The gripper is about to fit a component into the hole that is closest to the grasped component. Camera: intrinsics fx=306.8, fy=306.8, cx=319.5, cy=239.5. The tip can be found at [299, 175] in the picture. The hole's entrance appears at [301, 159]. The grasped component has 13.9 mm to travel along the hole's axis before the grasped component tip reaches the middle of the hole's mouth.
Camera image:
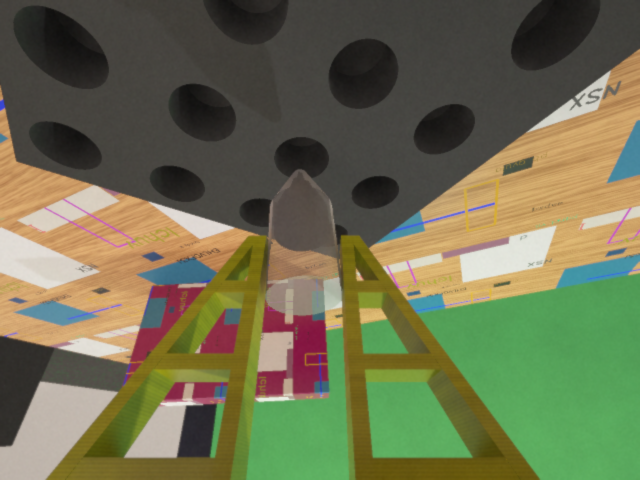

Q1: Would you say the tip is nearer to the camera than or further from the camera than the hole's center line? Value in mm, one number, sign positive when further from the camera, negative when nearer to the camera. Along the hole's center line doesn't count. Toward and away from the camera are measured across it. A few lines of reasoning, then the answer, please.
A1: Tip at [299, 175], hole at [301, 159]
Gap along the axis ≈ 13.9 mm
Pushed straight in, it lands at [299, 146]
Its miss has a component of 13.2 px nearer to the camera
Scale that way ≈ 2.26 px/mm
Offset = 13.2 / 2.26 = 5.8 mm
So: -5.8
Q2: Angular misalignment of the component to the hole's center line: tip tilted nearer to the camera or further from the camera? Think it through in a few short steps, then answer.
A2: If it were straight, the component would be seen about 44° from end-on
It's seen about 38° from end-on
Its back end leans 44 - 38 = 6° nearer to the camera, so its tip points further from the camera
So: further
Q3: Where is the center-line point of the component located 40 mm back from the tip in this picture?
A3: [304, 281]
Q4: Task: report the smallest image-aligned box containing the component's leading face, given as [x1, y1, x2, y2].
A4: [292, 169, 306, 180]
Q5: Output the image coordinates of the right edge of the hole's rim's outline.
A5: [328, 160]
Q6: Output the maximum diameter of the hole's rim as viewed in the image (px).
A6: 55 px
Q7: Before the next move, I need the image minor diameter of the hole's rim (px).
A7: 43 px
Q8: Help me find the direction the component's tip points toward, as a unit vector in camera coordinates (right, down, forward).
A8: [-0.07, -0.76, 0.64]
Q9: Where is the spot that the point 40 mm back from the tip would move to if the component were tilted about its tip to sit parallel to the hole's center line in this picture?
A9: [300, 289]
